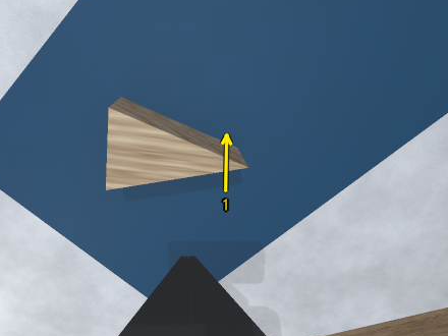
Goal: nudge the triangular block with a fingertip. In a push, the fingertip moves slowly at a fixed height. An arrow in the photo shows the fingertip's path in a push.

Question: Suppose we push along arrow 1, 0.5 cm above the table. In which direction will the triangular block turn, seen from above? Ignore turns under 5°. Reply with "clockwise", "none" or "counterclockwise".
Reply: counterclockwise

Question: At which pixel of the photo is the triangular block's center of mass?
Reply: (157, 146)

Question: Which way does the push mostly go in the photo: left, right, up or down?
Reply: up
